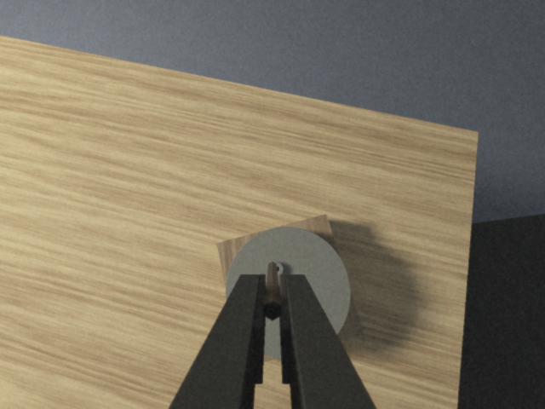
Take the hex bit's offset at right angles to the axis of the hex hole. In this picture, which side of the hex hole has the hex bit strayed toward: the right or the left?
It has strayed toward the left.
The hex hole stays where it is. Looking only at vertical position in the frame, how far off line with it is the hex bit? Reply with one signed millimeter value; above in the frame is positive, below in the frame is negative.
+7.3 mm
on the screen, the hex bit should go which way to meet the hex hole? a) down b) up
a
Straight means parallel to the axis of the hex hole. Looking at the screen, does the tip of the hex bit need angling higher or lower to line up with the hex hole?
Lower
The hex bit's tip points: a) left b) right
a
